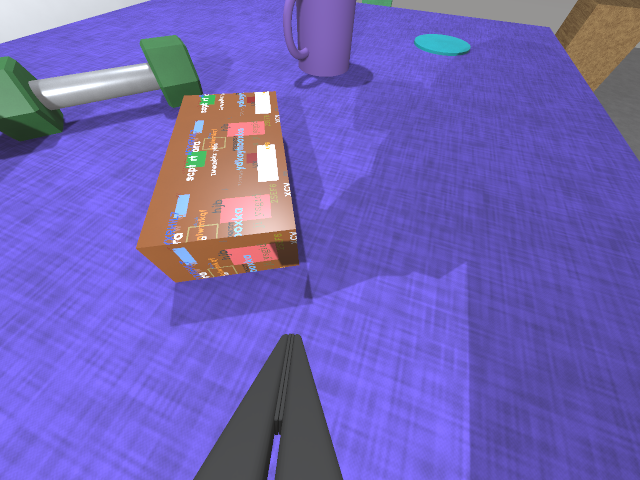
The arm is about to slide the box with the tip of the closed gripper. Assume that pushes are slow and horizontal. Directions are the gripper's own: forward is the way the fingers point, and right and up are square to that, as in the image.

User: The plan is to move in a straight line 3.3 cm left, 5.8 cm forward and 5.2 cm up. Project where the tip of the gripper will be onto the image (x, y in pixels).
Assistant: [248, 213]

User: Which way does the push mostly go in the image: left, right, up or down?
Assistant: up

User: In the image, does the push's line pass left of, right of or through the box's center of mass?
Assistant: Through it

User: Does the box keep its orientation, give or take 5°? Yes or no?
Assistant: Yes

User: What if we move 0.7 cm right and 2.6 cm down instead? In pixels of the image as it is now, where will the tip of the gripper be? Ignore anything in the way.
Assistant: [306, 383]

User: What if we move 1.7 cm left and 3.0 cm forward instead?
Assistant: [267, 306]

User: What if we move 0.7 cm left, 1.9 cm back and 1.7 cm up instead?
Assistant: [267, 331]
